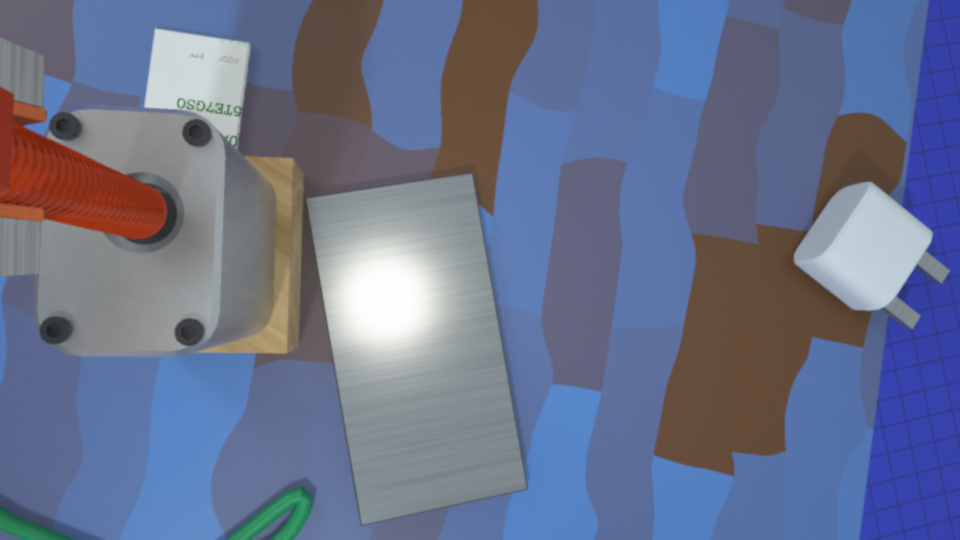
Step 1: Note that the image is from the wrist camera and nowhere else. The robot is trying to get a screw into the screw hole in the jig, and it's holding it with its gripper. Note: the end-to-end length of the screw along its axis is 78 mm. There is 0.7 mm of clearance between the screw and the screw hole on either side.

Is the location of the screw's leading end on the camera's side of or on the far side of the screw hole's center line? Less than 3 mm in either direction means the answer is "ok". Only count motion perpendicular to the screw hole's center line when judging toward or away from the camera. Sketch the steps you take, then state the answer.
Tip at (138, 211), screw hole at (141, 212)
Gap along the axis ≈ 1.7 mm
Pushed straight in, it lands at (141, 212)
Its miss has a component of 0.1 px towards the camera
Scale that way ≈ 4.93 px/mm
Offset = 0.1 / 4.93 = 0.0 mm
Final answer: ok
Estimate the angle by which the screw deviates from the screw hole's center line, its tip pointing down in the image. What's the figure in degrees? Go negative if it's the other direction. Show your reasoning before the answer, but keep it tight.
Tip at (138, 211)
50 mm back along its center line: (13, 168)
If it were straight, that would be at (14, 167)
The difference has a component of 1.3 px down in the image
At about 7.2 px/mm, that's 1.3 / 7.2 = 0.2 mm
Its rear end leans asin(0.2 / 50) = 0° that way
Final answer: 0
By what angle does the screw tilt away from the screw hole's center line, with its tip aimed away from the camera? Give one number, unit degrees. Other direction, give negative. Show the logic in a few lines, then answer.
Tip at (138, 211)
50 mm back along its center line: (13, 168)
If it were straight, that would be at (14, 167)
The difference has a component of 0.2 px towards the camera
At about 7.67 px/mm, that's 0.2 / 7.67 = 0.0 mm
Its rear end leans asin(0.0 / 50) = 0° that way
Final answer: 0
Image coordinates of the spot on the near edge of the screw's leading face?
(165, 221)
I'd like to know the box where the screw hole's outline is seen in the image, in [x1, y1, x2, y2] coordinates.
[108, 181, 174, 243]
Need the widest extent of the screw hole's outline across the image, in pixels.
66 px
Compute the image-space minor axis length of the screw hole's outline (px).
62 px
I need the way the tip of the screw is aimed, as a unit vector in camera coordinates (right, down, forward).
[-0.13, 0.04, 0.99]
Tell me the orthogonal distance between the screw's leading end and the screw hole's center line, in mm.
0.0 mm
